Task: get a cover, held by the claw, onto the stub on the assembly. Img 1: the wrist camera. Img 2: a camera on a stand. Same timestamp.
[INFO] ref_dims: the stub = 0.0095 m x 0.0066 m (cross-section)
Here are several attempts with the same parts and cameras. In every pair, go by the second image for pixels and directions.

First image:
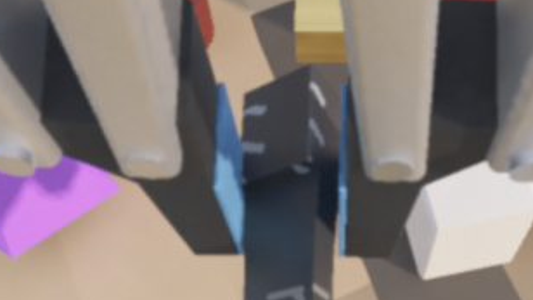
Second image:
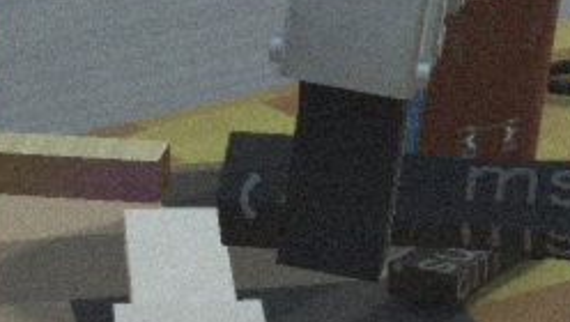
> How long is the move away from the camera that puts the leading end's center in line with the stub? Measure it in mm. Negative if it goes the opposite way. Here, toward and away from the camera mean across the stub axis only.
4.2
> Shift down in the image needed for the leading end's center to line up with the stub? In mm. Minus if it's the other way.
-1.7
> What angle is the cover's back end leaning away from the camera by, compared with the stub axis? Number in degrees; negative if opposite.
0
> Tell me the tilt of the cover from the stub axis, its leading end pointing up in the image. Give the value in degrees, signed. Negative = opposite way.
0
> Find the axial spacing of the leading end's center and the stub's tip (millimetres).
10.1

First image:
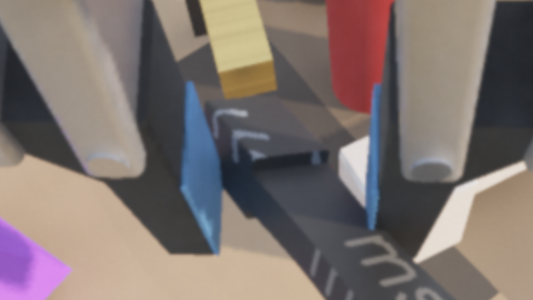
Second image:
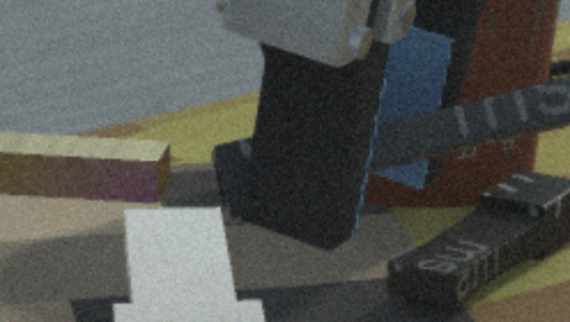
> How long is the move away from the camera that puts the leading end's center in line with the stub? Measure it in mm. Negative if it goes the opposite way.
3.6
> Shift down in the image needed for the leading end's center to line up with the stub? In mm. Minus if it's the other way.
-1.4
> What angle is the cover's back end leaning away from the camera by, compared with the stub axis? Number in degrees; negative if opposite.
13
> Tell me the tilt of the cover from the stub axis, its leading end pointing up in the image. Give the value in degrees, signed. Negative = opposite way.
-17
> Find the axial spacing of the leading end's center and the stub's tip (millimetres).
9.2

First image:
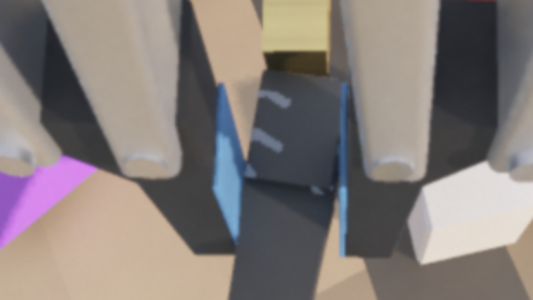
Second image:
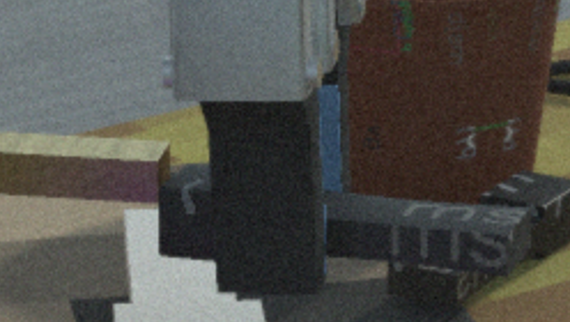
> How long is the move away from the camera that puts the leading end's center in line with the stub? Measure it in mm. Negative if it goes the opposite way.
-3.3
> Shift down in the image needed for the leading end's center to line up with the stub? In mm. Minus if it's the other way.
-5.3
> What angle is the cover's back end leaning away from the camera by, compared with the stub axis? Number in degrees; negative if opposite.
-8
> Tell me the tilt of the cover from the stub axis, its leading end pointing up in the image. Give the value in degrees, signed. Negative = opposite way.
2
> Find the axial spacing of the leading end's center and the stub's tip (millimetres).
1.1

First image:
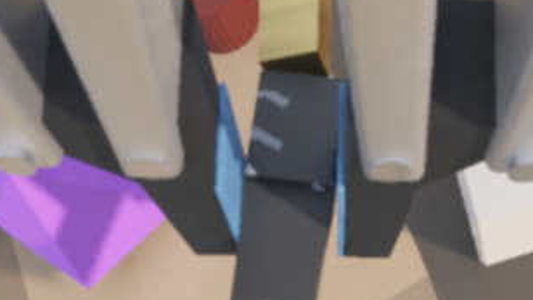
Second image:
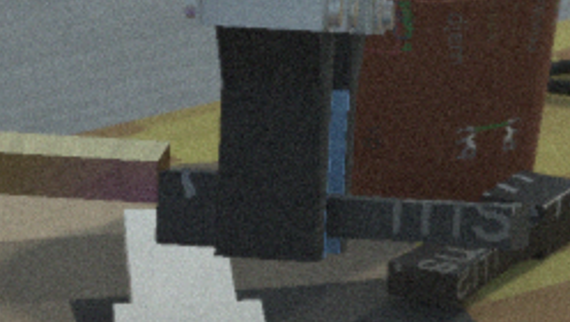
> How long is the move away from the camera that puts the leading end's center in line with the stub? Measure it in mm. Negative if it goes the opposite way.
-1.7
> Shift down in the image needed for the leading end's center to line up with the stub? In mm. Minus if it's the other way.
-4.8
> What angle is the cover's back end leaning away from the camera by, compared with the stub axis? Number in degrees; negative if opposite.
-7
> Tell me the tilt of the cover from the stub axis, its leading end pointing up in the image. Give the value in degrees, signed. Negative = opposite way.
0
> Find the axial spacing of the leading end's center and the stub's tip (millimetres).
0.9

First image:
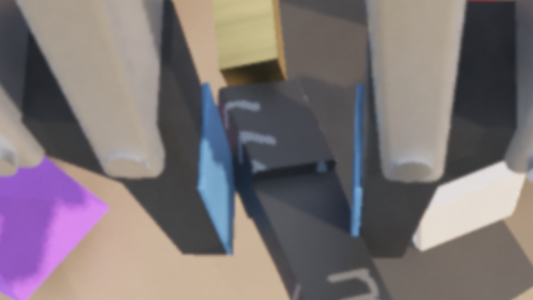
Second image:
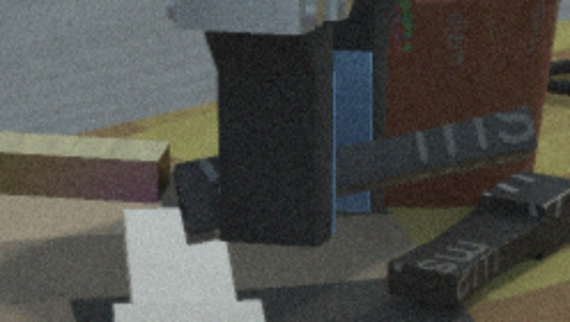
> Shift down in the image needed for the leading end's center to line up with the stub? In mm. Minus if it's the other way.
-4.7
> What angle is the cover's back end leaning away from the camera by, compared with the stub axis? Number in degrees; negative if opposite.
14
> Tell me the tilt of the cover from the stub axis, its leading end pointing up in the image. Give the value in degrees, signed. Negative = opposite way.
-15
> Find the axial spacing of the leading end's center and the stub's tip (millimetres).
2.8
